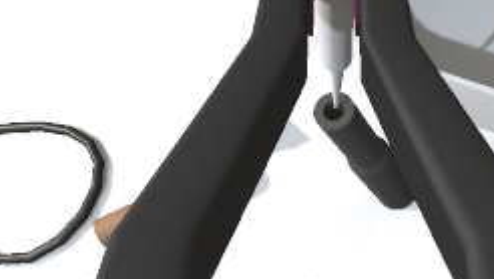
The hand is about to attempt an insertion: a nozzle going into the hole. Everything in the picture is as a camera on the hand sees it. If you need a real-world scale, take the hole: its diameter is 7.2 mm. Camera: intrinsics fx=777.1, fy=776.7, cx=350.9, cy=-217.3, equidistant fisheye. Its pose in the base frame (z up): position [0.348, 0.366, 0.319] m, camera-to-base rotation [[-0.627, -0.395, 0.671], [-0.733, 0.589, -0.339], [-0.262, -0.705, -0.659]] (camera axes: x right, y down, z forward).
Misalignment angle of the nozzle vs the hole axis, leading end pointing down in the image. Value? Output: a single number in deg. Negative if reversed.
-3

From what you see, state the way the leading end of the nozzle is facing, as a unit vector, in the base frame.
[0.22, 0.17, -0.96]

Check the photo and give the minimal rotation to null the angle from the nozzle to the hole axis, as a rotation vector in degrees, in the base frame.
[-10, 13, 0]

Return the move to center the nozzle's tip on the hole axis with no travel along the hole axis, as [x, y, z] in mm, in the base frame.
[0.6, 1.5, 0.0]

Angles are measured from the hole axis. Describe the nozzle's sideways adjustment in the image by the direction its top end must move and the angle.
Left, 16°

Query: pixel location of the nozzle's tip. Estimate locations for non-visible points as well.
(336, 106)

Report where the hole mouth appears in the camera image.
(333, 110)

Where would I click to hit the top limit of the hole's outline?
(333, 100)

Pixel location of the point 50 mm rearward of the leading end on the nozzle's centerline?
(335, 42)

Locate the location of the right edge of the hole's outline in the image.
(344, 109)

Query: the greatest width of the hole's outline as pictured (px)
22 px

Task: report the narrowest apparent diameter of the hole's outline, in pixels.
19 px

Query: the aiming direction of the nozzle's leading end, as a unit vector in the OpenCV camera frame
[-0.01, 0.69, 0.72]

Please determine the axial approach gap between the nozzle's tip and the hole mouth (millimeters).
2.0 mm

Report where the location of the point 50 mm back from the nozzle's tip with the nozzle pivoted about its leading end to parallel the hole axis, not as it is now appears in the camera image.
(283, 34)

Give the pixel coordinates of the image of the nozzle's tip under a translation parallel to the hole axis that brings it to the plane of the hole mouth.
(338, 108)

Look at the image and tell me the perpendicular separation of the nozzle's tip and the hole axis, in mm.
1.6 mm
